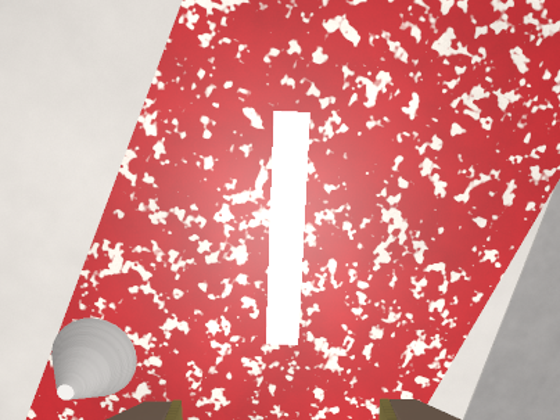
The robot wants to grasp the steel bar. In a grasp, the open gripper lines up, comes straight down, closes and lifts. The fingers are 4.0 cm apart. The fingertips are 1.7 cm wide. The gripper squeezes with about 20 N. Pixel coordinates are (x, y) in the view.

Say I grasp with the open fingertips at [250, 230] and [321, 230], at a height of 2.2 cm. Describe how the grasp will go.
It's held firmly, and lifts cleanly.
